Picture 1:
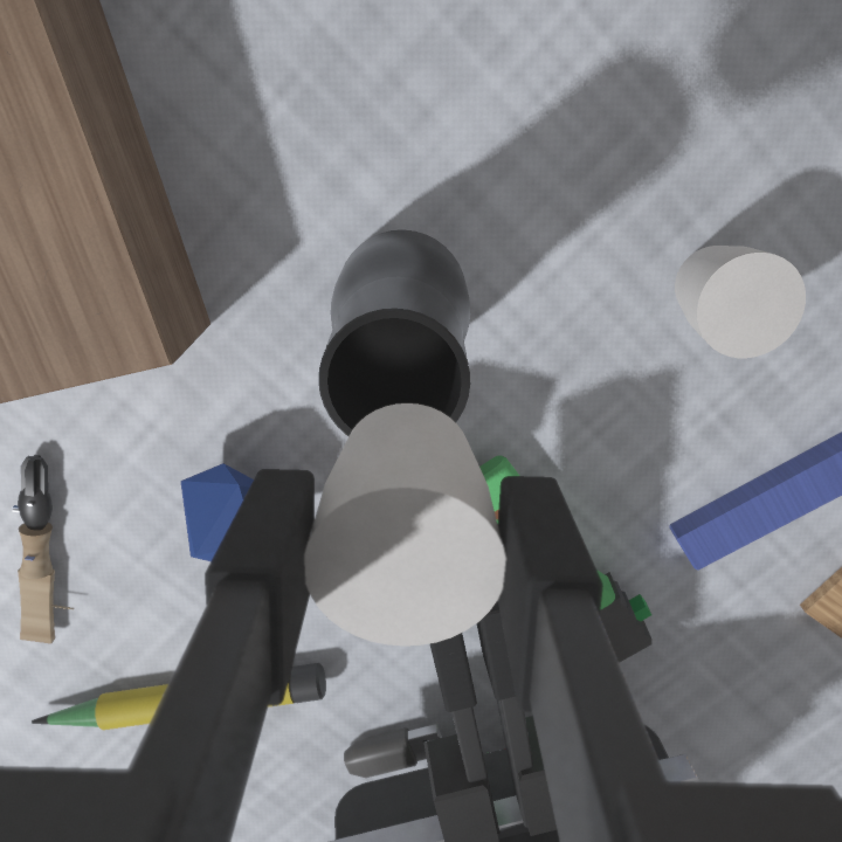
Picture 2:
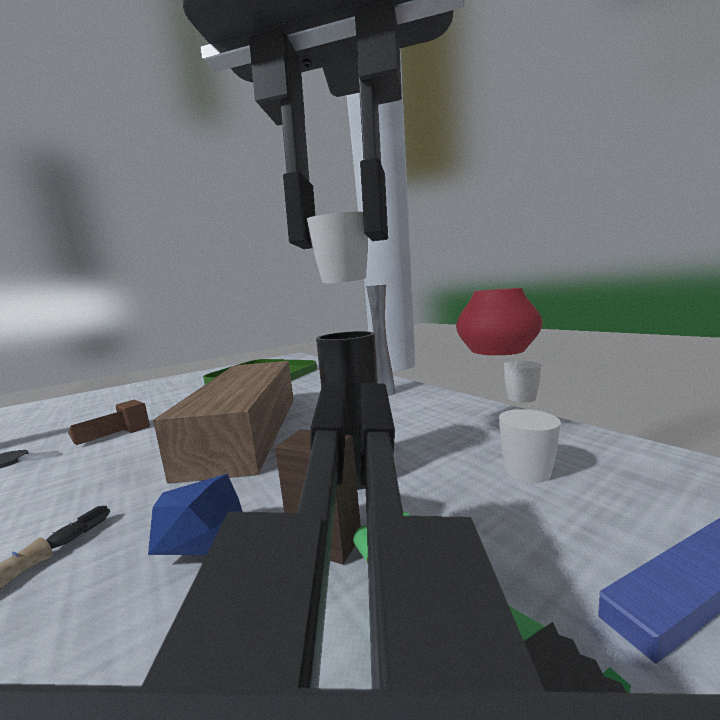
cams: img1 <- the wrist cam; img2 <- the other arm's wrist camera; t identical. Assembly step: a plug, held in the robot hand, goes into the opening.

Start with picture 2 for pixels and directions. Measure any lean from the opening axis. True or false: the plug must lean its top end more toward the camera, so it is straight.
False

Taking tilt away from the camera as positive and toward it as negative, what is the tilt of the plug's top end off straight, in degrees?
-6.7°
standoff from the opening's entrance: 0.029 m

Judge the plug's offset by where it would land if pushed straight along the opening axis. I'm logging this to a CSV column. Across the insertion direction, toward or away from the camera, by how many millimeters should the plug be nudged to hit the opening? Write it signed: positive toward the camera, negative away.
-5

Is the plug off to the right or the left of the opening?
It's off to the right.

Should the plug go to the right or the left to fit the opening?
It should go to the left.
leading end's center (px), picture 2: (344,280)
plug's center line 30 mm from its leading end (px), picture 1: (405,568)
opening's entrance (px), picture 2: (345,335)
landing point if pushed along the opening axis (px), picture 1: (409,401)
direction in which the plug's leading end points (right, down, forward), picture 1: [0.00, -0.49, 0.87]
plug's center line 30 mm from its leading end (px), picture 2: (337,217)
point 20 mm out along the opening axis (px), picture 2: (342,298)
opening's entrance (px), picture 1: (394,383)
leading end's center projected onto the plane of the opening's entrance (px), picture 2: (349,336)
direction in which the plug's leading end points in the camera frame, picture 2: [0.10, 0.94, 0.32]
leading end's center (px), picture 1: (407,459)
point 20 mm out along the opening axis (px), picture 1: (391,418)

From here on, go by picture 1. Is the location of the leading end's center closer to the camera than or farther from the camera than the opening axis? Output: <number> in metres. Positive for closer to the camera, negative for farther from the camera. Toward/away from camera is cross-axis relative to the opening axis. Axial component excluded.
-0.004

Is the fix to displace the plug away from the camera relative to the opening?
No
